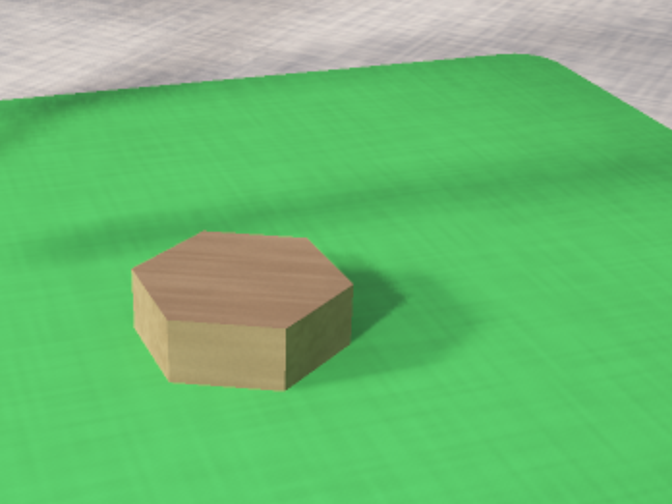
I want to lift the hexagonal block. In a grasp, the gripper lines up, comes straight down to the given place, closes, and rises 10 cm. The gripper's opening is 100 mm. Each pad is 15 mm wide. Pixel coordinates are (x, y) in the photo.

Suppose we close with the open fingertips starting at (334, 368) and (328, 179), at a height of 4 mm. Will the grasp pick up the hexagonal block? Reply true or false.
false
